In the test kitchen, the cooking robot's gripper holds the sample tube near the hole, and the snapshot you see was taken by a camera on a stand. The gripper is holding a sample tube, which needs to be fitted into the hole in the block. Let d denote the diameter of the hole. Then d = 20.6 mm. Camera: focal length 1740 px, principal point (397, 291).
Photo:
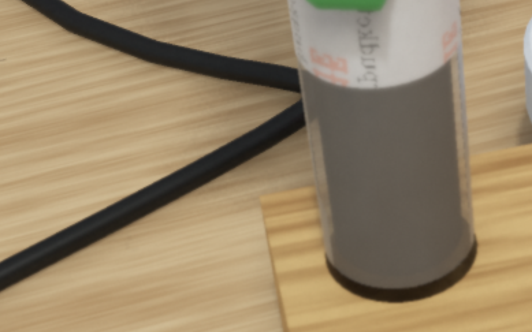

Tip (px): (399, 241)
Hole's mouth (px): (401, 249)
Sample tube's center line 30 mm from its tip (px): (380, 60)
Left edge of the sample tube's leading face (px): (332, 248)
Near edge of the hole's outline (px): (406, 302)
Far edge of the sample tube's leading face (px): (395, 198)
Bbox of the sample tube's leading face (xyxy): [332, 197, 466, 288]
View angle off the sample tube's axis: 48°
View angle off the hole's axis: 48°
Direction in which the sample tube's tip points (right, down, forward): [0.08, 0.72, 0.69]
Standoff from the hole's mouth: 2 mm
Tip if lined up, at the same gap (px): (400, 241)
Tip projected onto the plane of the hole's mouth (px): (400, 250)
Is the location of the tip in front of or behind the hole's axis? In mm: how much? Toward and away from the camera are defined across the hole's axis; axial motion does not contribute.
0 mm
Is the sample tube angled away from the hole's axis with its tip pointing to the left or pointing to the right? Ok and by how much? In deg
0°
